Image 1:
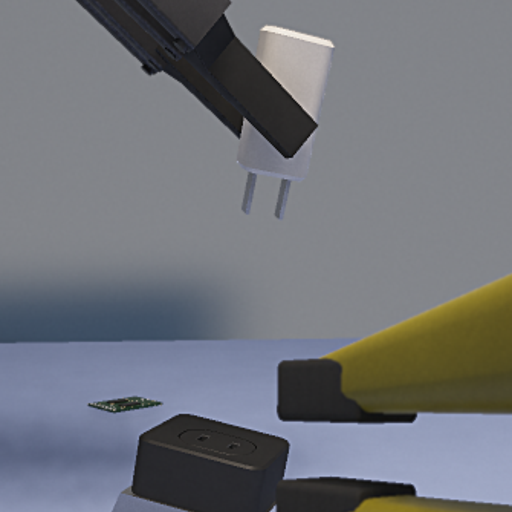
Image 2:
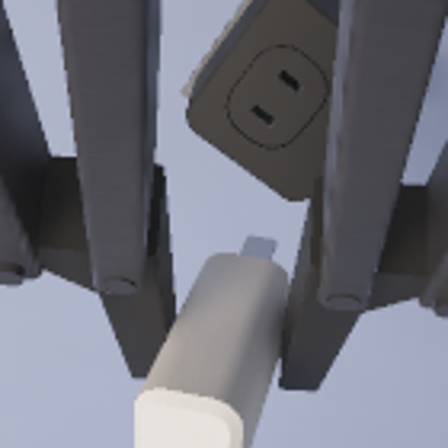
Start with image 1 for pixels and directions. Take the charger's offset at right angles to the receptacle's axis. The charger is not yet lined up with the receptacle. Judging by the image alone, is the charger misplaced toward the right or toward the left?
Toward the right
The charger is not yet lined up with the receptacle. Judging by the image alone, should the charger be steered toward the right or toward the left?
Toward the left
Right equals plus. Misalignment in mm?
1.6 mm
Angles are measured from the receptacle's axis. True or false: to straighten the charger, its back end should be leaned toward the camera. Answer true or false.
false
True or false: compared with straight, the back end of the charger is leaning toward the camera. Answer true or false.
true
